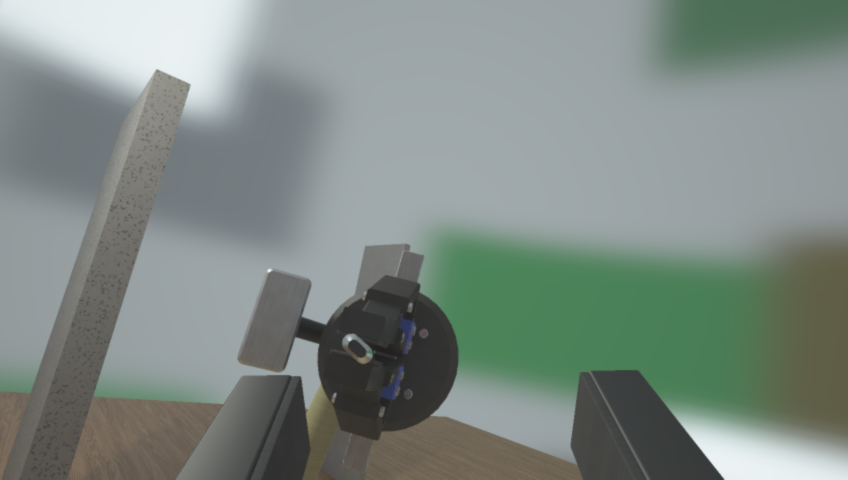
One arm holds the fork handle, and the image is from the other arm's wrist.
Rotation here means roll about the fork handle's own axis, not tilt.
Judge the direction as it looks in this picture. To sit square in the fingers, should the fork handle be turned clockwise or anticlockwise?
anticlockwise
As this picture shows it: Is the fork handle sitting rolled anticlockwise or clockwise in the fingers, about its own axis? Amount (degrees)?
27° clockwise
